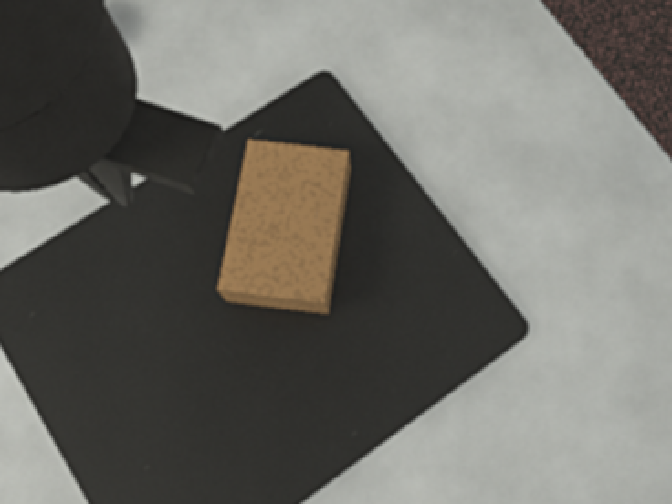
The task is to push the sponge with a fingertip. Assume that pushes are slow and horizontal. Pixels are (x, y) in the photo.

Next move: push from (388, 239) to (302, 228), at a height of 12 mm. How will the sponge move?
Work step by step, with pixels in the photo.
In the photo, it goes mostly left.
The center of mass is at (287, 225).
The push's line passes through the center of mass.
Pushing left, through the center of mass, slides it with almost no turn.
Answer: It slides along with almost no turn.
